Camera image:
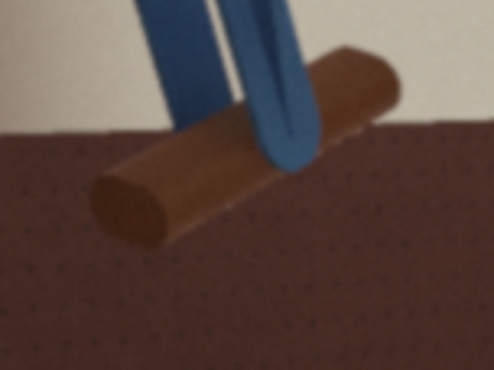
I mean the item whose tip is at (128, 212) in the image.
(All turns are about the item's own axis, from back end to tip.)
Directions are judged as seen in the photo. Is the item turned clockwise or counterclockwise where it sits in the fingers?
Clockwise
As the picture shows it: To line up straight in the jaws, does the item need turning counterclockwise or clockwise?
Counterclockwise
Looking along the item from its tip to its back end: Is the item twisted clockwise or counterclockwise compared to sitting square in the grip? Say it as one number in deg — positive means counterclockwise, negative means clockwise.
-22
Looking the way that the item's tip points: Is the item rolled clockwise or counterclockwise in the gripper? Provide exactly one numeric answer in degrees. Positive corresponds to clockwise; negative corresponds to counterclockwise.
-22
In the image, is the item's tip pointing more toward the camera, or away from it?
Toward
